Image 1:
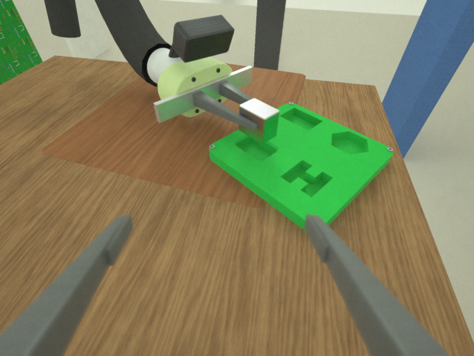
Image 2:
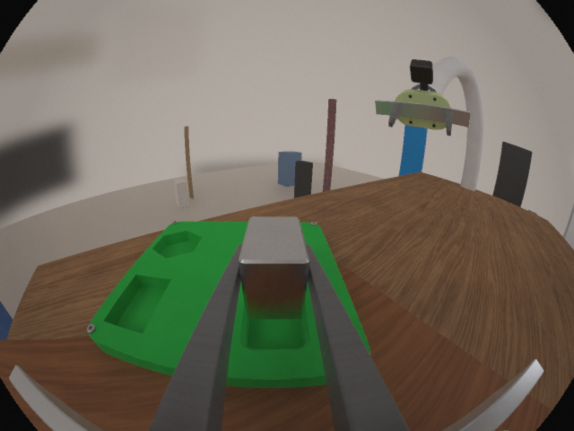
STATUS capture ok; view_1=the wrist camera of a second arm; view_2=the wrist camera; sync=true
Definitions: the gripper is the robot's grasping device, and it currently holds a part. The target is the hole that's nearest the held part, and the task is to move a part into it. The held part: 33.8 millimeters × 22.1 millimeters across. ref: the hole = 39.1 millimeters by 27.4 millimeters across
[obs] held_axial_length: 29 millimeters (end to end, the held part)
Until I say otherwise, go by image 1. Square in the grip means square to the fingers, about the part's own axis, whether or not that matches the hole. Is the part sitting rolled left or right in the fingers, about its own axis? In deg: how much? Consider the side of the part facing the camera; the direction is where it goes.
0°
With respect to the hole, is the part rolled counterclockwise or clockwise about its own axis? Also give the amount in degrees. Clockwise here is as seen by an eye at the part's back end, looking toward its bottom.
0°
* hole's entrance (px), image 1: (256, 146)
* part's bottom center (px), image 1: (257, 133)
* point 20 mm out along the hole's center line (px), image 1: (257, 130)
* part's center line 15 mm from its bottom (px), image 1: (258, 120)
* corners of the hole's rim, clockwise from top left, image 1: (234, 143), (252, 133), (278, 148), (261, 160)
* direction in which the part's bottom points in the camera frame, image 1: [-0.01, 0.71, 0.70]
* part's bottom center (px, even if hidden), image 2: (274, 290)
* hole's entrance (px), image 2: (274, 313)
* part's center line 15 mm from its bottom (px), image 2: (274, 264)
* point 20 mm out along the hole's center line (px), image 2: (274, 285)
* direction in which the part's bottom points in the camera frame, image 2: [-0.03, 0.92, 0.40]
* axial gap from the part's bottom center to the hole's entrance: 16.5 mm
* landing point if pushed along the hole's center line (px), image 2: (274, 313)
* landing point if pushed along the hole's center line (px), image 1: (256, 146)
